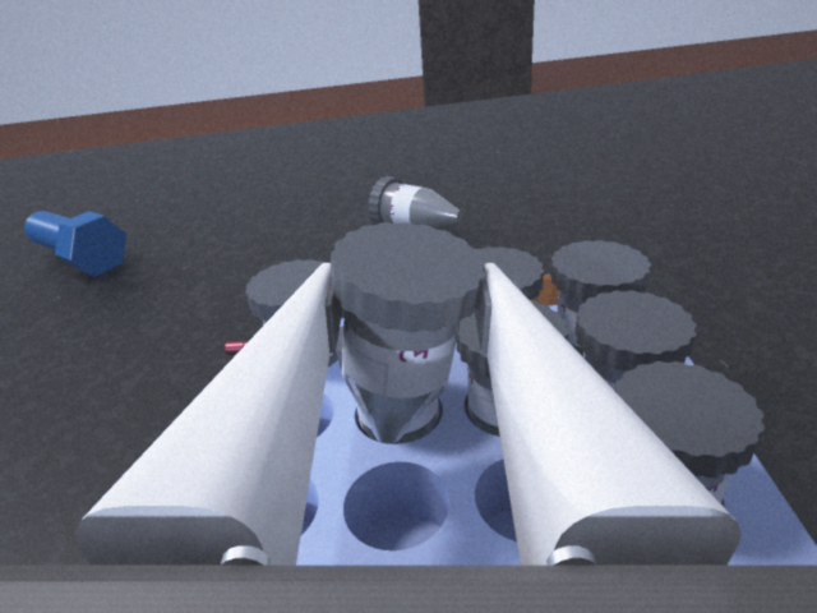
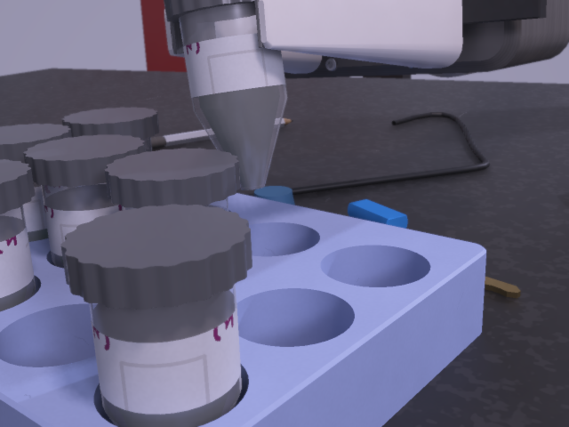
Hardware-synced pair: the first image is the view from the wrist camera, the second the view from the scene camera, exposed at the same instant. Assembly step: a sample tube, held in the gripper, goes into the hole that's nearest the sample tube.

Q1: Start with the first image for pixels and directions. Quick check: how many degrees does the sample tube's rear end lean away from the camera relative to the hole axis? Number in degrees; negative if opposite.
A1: -4
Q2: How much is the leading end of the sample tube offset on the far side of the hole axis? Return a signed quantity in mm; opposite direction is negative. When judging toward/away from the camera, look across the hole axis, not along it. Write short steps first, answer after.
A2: The first image: leading end at (387, 435), hole at (395, 502)
The second image: leading end at (253, 188), hole at (271, 238)
Let g be the gap along the axis, d the offset away from the first image's camera, and s the offset to the right in the first image
s ≈ 0.2 mm
In the first image it looks 17.8 mm out along the axis: 0.62 g + 0.78 d = 17.8
In the second image it looks 14.7 mm out along the axis: 0.94 g - 0.29 d + 0.19 s = 14.7
Solving: g = 18.2 mm, d = 8.4 mm
So: 8.4
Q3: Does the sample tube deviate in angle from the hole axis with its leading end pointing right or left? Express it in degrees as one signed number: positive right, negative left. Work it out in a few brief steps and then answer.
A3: Leading end at (387, 435)
50 mm back along its center line: (405, 284)
If it were straight, that would be at (366, 278)
The difference has a component of 37.7 px right
At about 4.42 px/mm, that's 37.7 / 4.42 = 8.5 mm
Its rear end leans asin(8.5 / 50) = 10° that way, so its leading end points left
So: -10
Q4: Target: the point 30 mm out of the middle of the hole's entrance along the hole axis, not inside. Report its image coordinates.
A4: (385, 425)
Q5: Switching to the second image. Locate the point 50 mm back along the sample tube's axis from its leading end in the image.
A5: (226, 11)
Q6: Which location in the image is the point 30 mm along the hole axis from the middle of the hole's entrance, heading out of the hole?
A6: (267, 142)
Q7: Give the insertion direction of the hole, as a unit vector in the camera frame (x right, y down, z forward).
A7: [0.04, 0.95, 0.30]
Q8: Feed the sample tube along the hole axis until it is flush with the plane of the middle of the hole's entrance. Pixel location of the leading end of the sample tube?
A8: (256, 246)
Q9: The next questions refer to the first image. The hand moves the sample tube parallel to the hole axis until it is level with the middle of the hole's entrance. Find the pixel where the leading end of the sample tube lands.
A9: (393, 479)
